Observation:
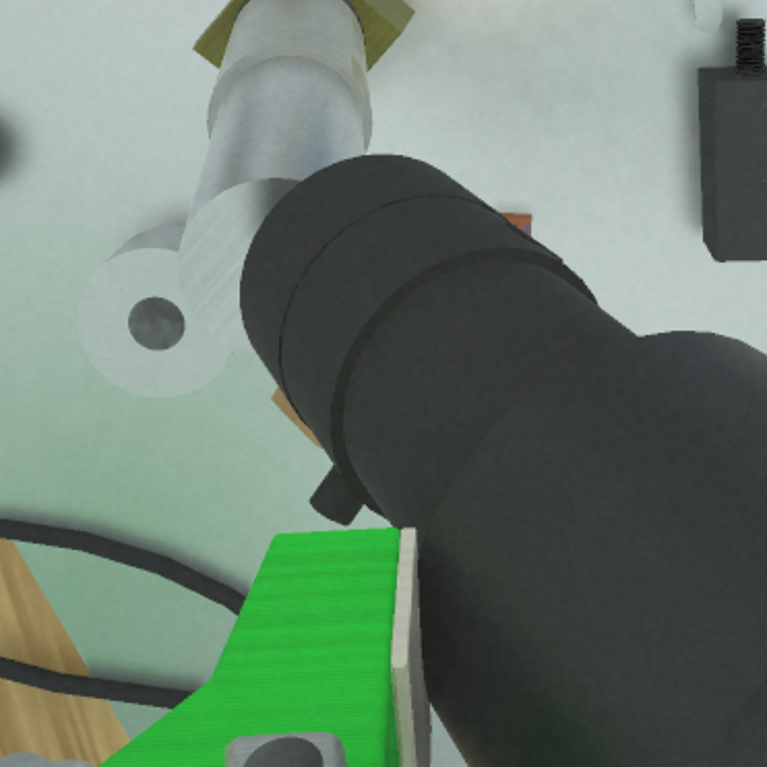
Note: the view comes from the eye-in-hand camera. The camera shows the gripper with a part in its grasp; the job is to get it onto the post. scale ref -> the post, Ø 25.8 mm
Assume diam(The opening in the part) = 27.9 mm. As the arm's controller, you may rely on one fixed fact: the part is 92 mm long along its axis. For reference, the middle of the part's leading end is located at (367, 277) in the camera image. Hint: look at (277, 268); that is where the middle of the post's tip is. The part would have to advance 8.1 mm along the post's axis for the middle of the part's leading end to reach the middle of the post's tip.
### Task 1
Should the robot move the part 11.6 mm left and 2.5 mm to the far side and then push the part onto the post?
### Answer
Not yet. Swing the part's back end 19.2° left, pivoting on its leading end. Then make that move, and slide it straight on.
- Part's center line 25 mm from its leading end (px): (448, 362)
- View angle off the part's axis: 31.4°
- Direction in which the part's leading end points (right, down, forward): [-0.46, -0.29, 0.84]
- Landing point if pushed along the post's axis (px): (365, 251)
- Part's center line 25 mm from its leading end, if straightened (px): (374, 376)
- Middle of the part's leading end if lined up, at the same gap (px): (274, 295)
